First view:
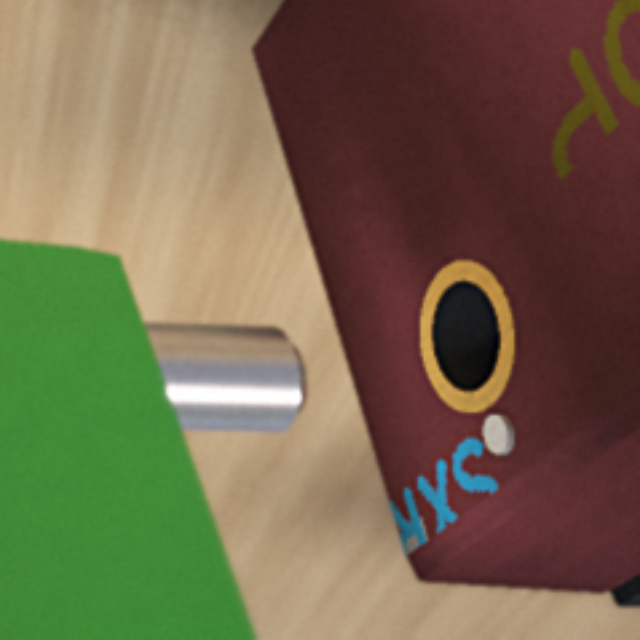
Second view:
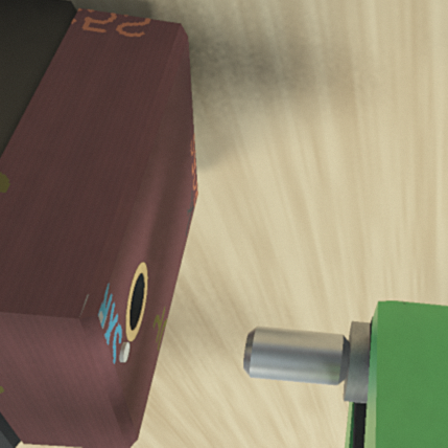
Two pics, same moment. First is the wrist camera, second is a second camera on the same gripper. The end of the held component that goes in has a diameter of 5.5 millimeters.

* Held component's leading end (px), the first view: (289, 378)
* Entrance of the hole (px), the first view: (465, 335)
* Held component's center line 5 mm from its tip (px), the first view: (199, 376)
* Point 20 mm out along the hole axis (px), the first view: (131, 305)
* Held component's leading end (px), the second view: (246, 350)
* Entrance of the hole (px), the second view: (136, 301)
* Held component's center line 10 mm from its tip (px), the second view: (338, 359)
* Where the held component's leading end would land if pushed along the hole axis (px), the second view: (127, 340)
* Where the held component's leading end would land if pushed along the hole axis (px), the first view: (500, 397)

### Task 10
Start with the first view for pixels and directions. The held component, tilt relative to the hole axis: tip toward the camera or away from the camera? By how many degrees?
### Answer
1.2° toward

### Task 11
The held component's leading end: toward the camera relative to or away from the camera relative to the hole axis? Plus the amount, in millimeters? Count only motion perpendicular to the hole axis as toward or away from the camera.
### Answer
2.9 mm toward

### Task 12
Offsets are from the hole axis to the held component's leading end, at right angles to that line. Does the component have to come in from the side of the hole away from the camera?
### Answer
No
